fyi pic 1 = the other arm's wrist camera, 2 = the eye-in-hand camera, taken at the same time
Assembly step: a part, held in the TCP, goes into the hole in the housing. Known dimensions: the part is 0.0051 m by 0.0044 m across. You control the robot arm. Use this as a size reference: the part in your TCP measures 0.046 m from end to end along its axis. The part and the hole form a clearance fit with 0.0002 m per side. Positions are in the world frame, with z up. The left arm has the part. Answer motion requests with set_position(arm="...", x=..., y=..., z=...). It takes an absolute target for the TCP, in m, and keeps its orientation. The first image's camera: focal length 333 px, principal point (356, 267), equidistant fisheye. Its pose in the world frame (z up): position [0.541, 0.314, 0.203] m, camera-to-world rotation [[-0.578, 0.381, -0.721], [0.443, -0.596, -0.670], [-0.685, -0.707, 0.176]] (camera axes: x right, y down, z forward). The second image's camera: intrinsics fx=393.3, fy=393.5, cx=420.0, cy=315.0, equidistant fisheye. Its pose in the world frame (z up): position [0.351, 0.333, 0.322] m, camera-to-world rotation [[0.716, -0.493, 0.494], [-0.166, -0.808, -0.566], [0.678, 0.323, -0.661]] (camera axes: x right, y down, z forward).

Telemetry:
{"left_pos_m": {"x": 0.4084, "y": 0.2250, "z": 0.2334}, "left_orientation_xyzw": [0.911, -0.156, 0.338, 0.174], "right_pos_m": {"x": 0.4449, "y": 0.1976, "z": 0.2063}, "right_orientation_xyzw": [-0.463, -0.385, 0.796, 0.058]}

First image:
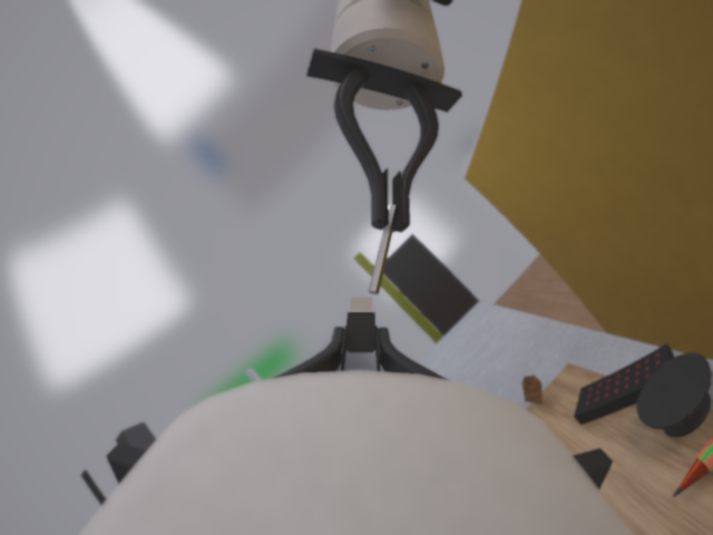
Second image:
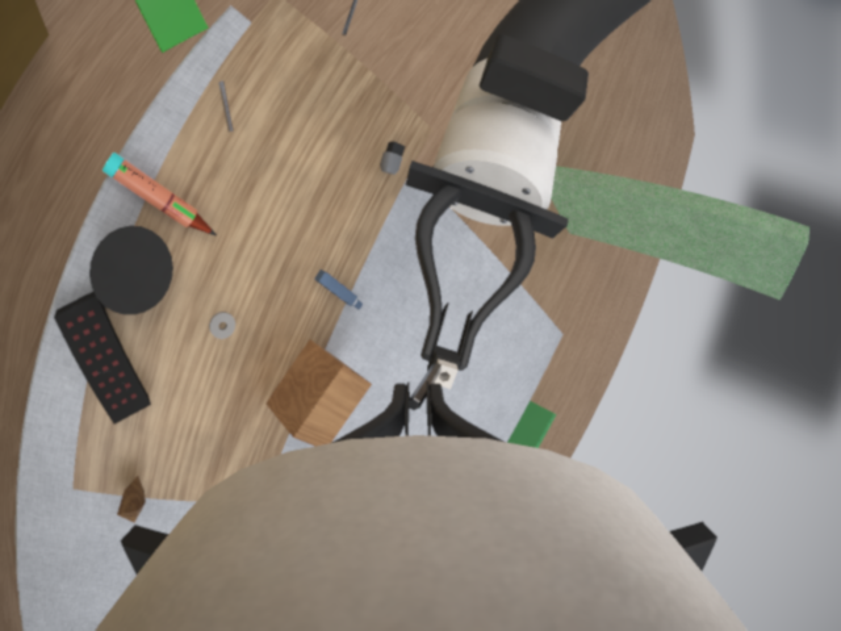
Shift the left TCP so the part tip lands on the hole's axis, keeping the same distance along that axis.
set_position(arm="left", x=0.4090, y=0.2192, z=0.2368)
